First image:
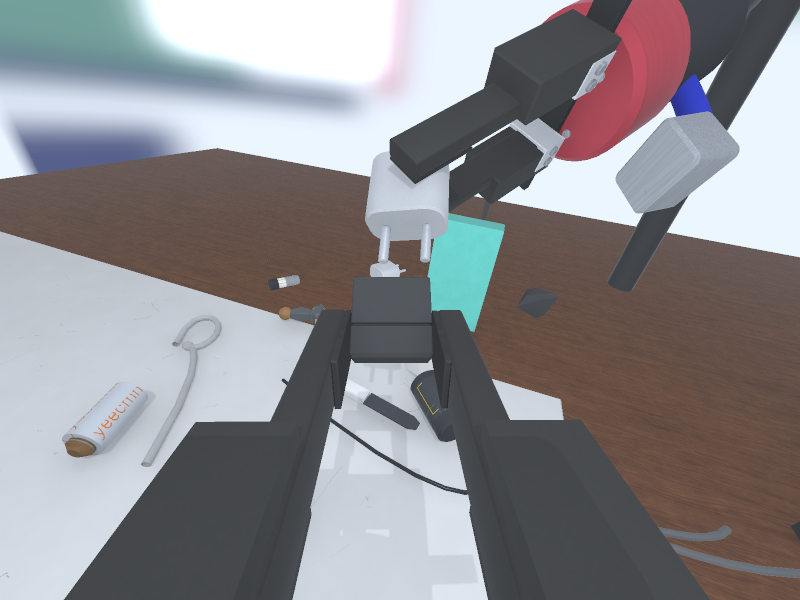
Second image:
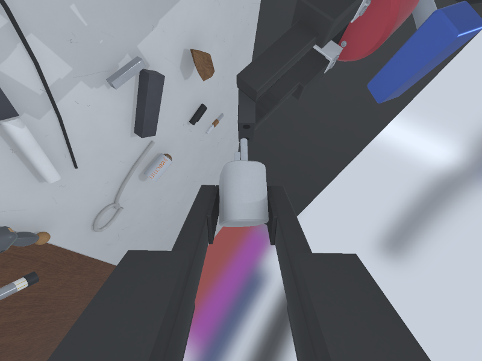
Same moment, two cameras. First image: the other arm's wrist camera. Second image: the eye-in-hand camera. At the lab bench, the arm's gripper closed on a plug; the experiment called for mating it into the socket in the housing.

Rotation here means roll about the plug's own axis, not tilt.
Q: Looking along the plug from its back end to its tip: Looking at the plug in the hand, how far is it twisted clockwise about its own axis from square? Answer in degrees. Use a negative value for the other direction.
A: 14

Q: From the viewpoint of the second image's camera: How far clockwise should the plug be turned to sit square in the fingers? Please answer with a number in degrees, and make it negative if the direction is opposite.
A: -14

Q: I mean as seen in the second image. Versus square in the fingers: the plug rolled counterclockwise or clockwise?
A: clockwise

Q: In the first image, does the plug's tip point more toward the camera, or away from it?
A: toward

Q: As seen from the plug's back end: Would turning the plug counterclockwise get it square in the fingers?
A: yes
